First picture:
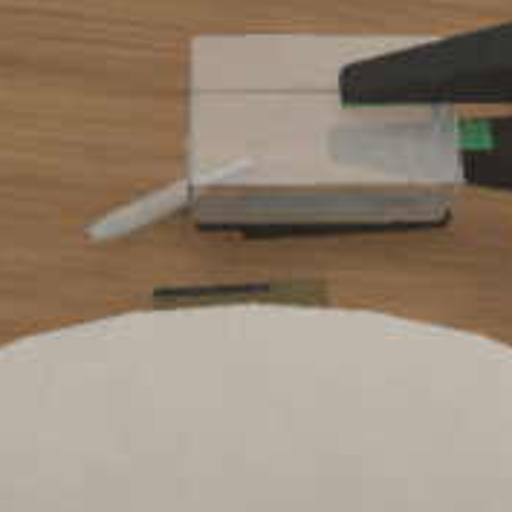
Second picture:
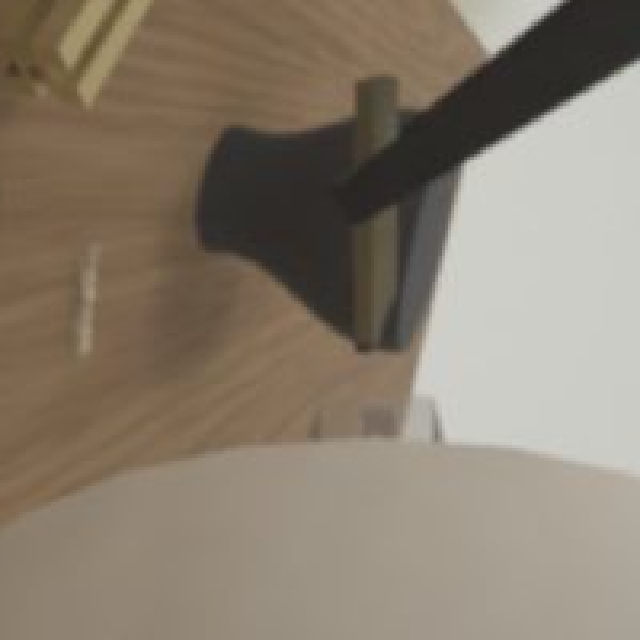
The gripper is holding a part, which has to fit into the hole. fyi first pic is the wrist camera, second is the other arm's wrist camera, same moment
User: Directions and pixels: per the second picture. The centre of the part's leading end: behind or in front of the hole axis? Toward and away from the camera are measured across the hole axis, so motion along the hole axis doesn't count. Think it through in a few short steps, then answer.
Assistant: The second picture: leading end at (377, 323), hole at (376, 441)
The first picture: leading end at (239, 285), hole at (322, 204)
Let g be the gap along the axis, d the offset away from the second picture's camera, and s the offset to the right in the second picture
s ≈ 0.1 mm
In the second picture it looks 15.4 mm out along the axis: 0.94 g + 0.34 d = 15.4
In the first picture it looks -11.9 mm across the axis (right is positive): -1.0 d + 0.09 s = -11.9
Solving: g = 12.1 mm, d = 11.9 mm
Final answer: behind

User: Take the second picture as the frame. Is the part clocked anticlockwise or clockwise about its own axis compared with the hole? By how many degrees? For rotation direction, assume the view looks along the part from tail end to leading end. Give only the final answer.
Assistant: 8 deg clockwise

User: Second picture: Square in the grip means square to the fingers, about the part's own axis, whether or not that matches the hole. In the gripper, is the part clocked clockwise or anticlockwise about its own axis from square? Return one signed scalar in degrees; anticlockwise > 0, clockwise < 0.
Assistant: -8

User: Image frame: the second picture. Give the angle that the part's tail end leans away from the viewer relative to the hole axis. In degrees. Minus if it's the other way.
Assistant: -6
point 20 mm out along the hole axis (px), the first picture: (327, 341)
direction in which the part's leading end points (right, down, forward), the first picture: [-0.10, -0.91, 0.41]
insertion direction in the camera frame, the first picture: [-0.01, -0.91, 0.41]
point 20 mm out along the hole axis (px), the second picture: (376, 279)
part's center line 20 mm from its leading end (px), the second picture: (378, 172)
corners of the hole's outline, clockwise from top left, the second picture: (359, 408), (392, 408), (396, 482), (355, 482)
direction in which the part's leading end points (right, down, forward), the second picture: [0.00, 0.97, 0.23]
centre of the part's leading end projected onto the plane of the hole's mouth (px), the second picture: (377, 411)
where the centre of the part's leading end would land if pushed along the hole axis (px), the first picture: (239, 204)
